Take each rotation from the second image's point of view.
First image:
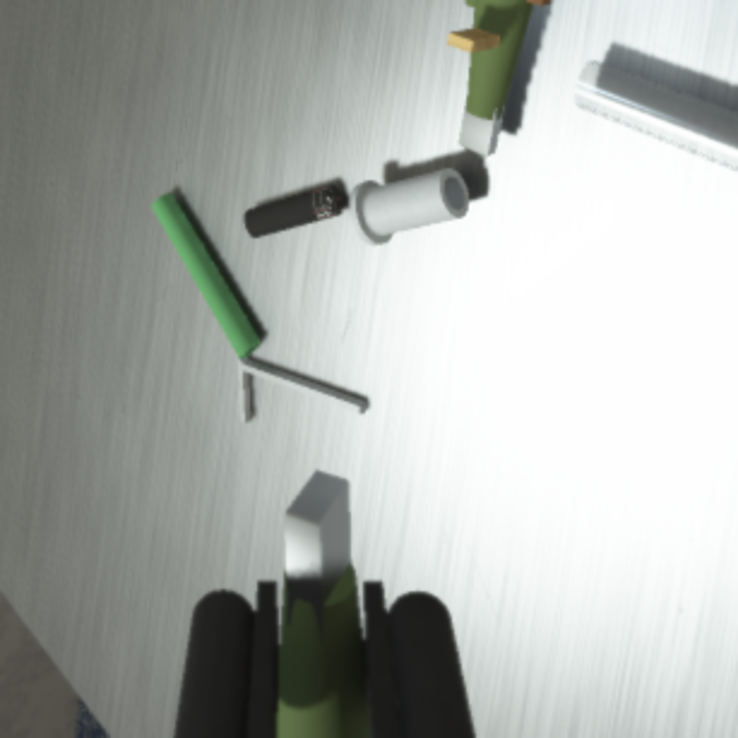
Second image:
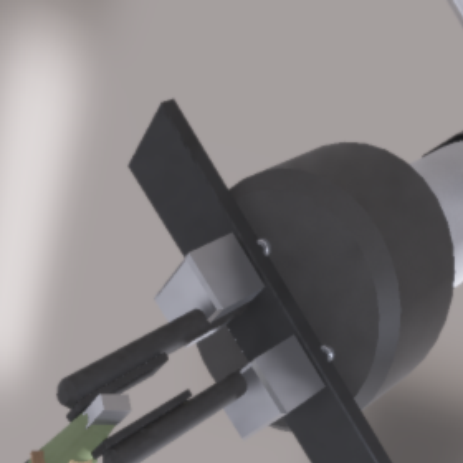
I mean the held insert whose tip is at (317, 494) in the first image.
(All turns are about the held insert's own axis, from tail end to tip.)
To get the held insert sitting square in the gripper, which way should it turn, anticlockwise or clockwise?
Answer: Anticlockwise
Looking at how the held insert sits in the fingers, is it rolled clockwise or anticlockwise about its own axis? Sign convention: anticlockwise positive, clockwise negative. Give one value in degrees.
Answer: -26
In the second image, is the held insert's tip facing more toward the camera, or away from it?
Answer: Toward
